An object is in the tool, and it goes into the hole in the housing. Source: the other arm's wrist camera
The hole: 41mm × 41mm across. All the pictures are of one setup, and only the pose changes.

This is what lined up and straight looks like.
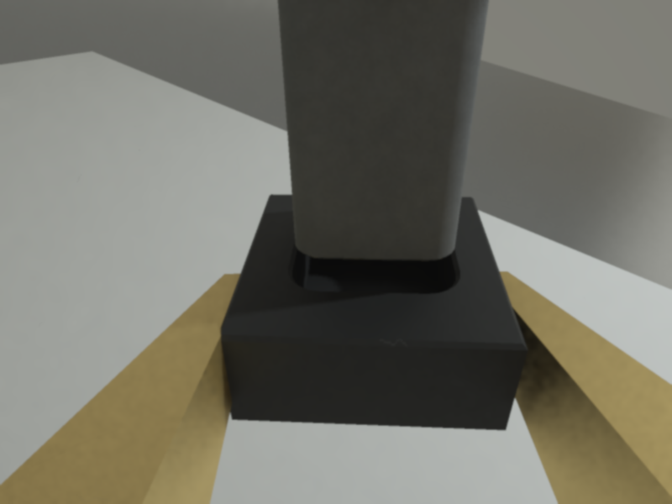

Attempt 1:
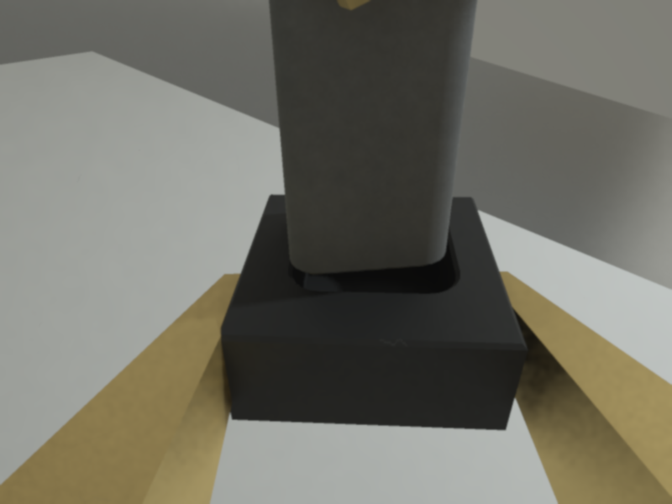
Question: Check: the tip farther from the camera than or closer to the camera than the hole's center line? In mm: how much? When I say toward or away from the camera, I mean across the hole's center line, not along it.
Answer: farther, 0.1 mm
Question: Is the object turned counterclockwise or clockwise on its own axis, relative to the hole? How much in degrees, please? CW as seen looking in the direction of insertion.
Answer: counterclockwise, 10.1 deg
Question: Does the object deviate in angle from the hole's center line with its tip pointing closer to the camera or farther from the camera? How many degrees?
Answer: 0.0 deg
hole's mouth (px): (373,242)
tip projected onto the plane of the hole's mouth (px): (360,242)
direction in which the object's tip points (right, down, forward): [0.01, 0.83, 0.56]

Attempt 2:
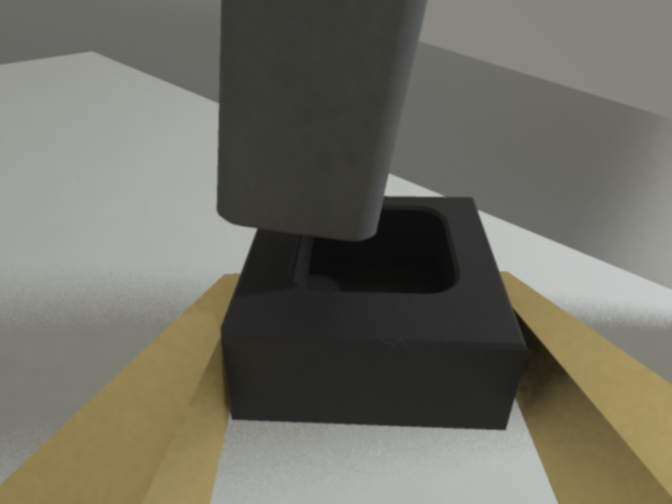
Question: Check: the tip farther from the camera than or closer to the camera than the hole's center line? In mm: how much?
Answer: farther, 2.4 mm
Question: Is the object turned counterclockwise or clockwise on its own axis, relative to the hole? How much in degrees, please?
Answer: counterclockwise, 2.3 deg
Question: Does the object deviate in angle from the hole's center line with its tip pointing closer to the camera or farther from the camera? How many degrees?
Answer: closer, 0.9 deg
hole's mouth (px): (373,242)
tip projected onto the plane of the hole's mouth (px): (303,239)
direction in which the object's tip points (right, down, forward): [-0.15, 0.83, 0.53]

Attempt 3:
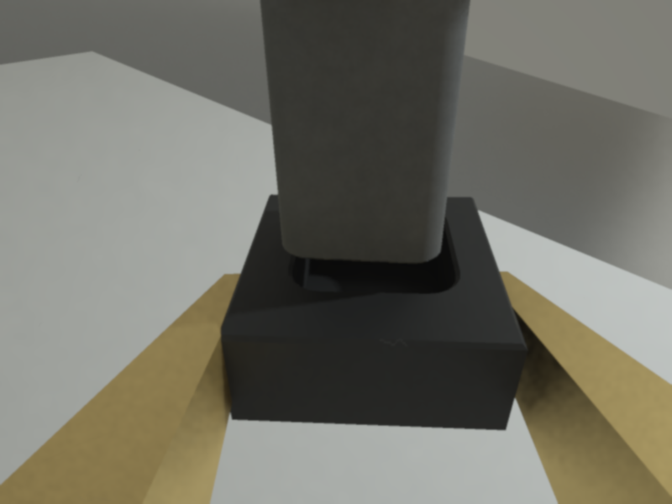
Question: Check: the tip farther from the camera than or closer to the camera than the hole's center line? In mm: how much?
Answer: farther, 0.1 mm
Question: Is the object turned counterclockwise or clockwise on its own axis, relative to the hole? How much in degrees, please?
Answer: clockwise, 2.5 deg
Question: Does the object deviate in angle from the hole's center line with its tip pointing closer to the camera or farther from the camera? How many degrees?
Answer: 0.0 deg
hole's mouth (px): (373,242)
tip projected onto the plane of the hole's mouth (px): (363,242)
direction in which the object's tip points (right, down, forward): [0.01, 0.83, 0.56]

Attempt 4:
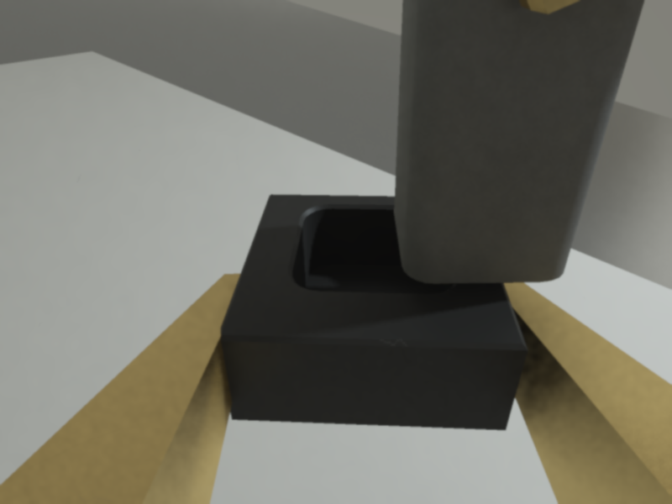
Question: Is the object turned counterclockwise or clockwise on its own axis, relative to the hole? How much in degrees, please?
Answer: counterclockwise, 2.5 deg
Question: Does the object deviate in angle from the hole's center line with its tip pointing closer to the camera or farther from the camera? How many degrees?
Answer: farther, 2.1 deg
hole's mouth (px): (373,242)
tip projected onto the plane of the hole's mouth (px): (469,249)
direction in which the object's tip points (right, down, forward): [0.03, 0.81, 0.58]

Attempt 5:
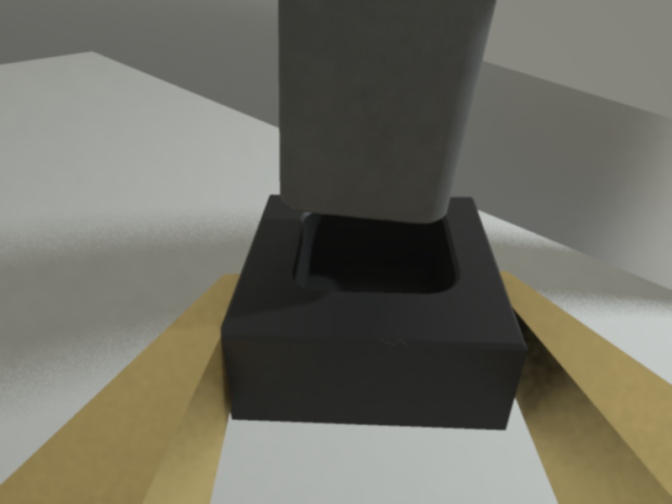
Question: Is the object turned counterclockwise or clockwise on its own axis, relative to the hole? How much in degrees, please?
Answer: clockwise, 1.6 deg
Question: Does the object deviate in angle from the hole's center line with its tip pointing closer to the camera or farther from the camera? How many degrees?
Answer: farther, 3.7 deg
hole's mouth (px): (373,242)
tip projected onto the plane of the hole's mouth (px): (363,242)
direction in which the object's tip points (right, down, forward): [-0.07, 0.79, 0.61]

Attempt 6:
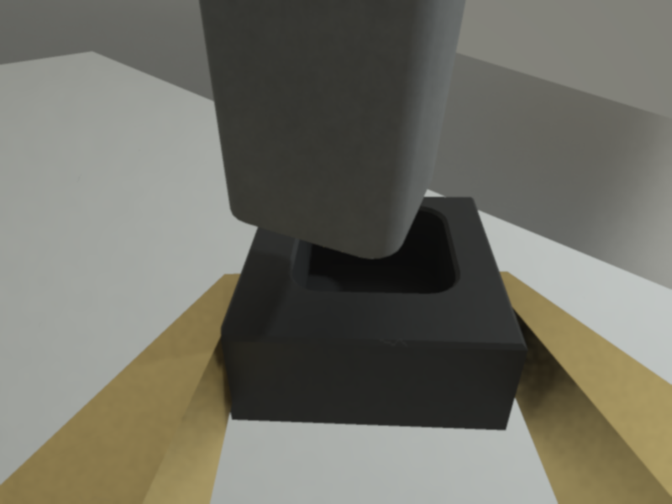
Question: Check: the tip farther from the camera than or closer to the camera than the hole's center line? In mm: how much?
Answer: closer, 11.6 mm
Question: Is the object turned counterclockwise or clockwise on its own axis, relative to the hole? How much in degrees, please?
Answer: clockwise, 18.4 deg
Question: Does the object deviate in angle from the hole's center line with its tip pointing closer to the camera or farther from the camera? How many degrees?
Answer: farther, 8.9 deg
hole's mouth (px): (373,242)
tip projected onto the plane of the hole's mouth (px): (337,267)
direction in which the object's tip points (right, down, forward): [-0.03, 0.73, 0.68]
